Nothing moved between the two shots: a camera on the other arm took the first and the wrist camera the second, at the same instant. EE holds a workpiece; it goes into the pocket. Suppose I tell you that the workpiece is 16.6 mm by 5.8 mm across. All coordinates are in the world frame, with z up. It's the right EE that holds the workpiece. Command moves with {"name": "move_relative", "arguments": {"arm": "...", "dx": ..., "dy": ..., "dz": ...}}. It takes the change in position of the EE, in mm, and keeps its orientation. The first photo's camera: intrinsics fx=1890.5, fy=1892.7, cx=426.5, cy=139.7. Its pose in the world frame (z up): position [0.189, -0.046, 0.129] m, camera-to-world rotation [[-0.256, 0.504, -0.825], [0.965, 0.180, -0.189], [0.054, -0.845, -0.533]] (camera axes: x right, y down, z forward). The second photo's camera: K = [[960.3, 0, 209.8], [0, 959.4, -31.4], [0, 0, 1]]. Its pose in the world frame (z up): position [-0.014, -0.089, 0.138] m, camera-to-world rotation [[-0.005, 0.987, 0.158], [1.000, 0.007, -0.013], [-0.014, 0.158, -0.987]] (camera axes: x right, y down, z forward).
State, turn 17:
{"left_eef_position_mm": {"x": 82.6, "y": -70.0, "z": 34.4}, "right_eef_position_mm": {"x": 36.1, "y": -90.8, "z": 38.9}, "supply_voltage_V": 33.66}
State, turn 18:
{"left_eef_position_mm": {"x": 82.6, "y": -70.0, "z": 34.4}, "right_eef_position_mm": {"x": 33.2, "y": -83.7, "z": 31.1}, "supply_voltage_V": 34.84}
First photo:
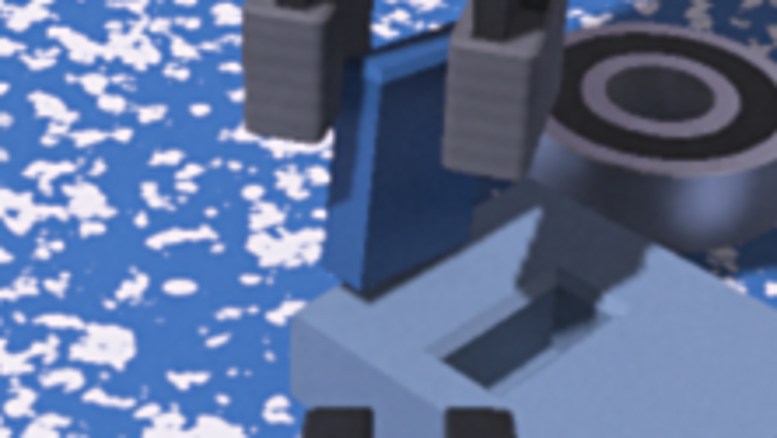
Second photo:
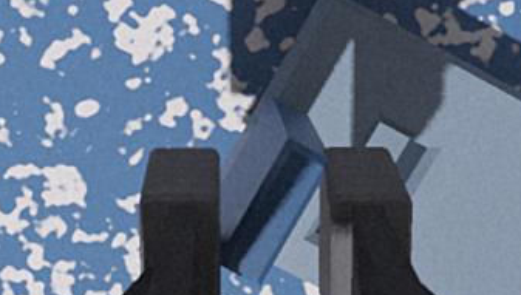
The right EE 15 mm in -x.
{"name": "move_relative", "arguments": {"arm": "right", "dx": -15.0, "dy": 0.0, "dz": 0.0}}

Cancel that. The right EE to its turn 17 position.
{"name": "move_relative", "arguments": {"arm": "right", "dx": 2.9, "dy": -7.1, "dz": 7.8}}
